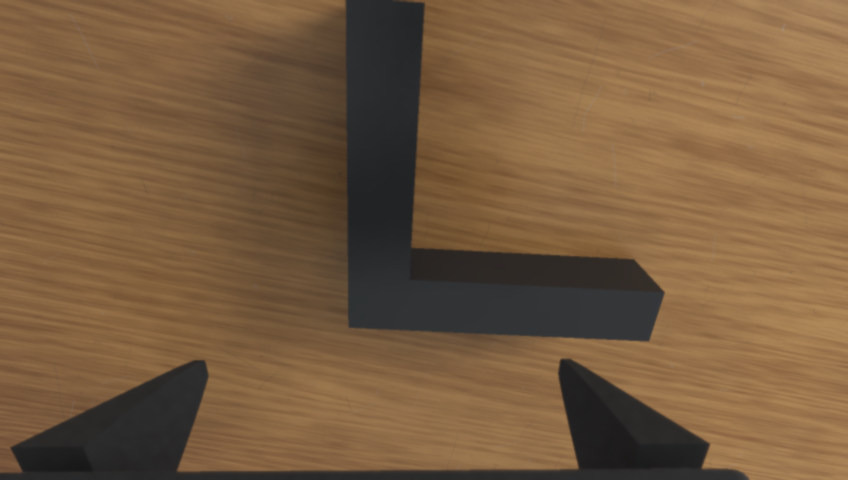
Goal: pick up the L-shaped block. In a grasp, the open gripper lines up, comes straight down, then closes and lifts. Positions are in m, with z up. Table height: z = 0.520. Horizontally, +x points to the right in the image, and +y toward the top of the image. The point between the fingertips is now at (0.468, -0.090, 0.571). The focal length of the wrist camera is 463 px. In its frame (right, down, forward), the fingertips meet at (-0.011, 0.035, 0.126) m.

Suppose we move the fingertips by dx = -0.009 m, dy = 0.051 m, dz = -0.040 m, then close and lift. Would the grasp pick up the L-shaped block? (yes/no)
yes

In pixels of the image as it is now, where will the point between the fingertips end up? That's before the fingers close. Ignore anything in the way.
(357, 145)
